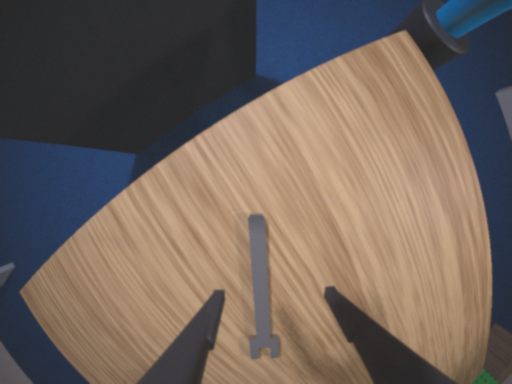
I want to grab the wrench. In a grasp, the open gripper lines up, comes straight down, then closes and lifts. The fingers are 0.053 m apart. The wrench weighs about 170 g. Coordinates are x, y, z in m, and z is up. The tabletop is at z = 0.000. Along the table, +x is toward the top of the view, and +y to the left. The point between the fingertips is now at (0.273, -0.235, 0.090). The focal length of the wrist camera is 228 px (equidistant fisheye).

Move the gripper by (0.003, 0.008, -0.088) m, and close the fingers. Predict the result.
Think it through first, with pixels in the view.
Open fingertips: (228, 241) and (287, 240)
Their height above the table: 0.003 m
Way in: clear.
The fingers overlap it by 0.006 m from their tips.
Width at the pads: 0.013 m
Once gripped, the pads press on it head-on.
Weight: about 170 g
Center of mass: (261, 304), 0.065 m horizontally from the middle of where it's gripped
The pads can hold that.
Answer: It's held firmly, and lifts cleanly.
